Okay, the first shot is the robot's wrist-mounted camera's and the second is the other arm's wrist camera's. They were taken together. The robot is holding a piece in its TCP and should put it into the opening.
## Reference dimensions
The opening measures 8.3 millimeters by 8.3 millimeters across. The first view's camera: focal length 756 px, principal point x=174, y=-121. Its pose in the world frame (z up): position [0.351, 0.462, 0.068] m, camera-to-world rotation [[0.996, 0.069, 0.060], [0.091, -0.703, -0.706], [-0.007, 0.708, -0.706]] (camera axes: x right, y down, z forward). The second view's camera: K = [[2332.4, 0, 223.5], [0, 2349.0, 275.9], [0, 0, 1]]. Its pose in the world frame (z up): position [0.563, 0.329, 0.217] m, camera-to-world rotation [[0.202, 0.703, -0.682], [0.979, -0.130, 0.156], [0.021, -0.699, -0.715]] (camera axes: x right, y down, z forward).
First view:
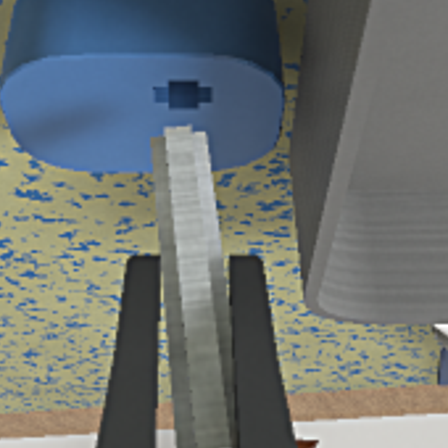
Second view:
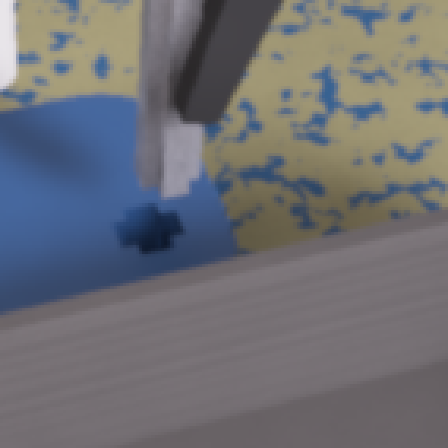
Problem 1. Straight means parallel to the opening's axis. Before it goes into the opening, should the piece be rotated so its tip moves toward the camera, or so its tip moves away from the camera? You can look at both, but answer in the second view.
It should be rotated so its tip moves toward the camera.
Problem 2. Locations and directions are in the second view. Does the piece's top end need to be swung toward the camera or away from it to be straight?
The top end needs to be swung away from the camera.
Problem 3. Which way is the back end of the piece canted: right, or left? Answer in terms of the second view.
It's canted right.
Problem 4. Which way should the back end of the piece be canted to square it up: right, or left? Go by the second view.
It should be canted left.
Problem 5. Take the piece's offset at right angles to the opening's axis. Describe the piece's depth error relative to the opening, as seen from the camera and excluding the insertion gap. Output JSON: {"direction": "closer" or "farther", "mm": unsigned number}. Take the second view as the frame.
{"direction": "farther", "mm": 1.4}
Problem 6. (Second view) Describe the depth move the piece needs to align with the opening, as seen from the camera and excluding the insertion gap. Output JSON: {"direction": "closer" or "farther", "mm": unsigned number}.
{"direction": "closer", "mm": 1.4}
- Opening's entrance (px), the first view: x=183, y=95
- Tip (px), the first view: x=178, y=140
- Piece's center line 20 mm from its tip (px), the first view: x=196, y=307
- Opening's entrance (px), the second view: x=148, y=228
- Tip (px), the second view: x=166, y=173
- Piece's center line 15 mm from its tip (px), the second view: x=171, y=88
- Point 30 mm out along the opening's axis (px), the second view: x=147, y=39
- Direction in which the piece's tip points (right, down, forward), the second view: [-0.06, 0.62, 0.78]
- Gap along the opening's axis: 7.9 mm
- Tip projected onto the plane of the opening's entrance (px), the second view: x=166, y=220
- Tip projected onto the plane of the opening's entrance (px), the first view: x=178, y=86
